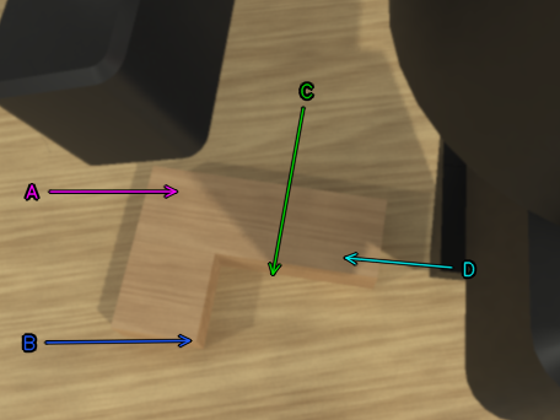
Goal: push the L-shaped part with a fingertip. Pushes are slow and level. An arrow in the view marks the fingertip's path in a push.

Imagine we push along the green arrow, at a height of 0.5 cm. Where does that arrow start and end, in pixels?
From (303, 108) to (272, 274)

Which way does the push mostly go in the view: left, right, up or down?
down

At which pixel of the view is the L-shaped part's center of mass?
(239, 245)

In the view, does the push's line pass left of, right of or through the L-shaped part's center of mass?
Right of it

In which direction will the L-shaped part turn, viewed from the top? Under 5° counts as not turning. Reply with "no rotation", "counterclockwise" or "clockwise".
clockwise
